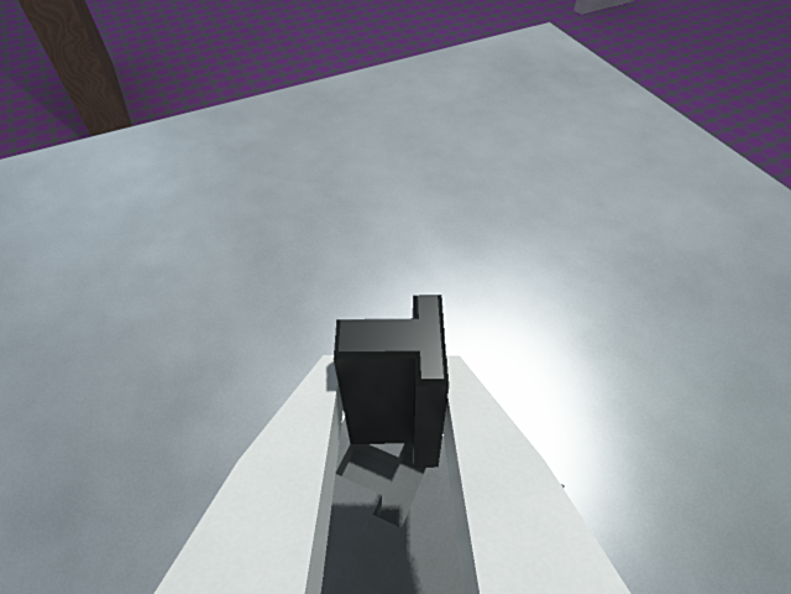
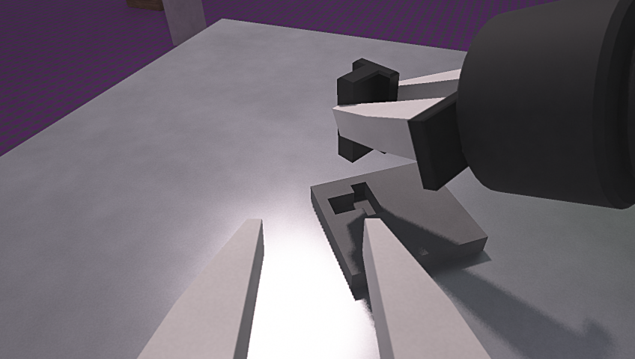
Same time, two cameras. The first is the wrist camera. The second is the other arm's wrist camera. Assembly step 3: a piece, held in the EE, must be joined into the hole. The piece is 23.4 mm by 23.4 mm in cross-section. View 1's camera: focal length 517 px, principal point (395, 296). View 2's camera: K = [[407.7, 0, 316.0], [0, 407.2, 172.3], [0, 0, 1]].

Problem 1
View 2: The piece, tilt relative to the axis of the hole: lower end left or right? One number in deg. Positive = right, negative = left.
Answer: +2
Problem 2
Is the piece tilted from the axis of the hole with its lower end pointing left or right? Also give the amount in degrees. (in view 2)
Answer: Right, 2°
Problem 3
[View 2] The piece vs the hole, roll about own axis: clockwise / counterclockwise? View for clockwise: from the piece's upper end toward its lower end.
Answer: Counterclockwise
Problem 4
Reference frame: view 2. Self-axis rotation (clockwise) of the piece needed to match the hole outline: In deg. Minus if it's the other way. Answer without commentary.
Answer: +24
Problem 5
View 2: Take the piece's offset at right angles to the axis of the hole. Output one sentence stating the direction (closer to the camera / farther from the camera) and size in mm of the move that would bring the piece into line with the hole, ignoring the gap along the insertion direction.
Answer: Move it 3 mm closer to the camera.
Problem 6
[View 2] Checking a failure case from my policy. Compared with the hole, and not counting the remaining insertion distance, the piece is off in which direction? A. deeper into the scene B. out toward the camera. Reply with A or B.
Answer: A
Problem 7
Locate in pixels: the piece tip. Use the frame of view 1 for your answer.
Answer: (393, 427)
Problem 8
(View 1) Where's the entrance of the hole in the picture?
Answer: (380, 471)
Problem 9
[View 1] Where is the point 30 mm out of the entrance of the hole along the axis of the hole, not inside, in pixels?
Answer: (378, 434)
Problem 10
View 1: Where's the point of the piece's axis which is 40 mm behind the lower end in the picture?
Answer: (390, 347)
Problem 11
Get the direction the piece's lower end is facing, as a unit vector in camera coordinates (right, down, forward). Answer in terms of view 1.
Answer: [0.01, 0.63, 0.78]
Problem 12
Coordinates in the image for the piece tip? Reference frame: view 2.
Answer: (361, 150)
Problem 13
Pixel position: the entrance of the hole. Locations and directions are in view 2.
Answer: (353, 201)
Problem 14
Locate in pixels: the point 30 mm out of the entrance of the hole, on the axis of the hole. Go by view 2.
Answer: (355, 160)
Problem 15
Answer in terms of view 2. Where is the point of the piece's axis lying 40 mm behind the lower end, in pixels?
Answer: (362, 81)
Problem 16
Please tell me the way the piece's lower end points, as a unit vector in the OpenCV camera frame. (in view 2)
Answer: [0.05, 0.77, 0.64]
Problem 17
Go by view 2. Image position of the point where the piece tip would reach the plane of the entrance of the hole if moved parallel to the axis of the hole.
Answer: (357, 197)
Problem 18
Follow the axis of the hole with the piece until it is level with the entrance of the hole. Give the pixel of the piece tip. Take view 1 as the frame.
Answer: (393, 470)
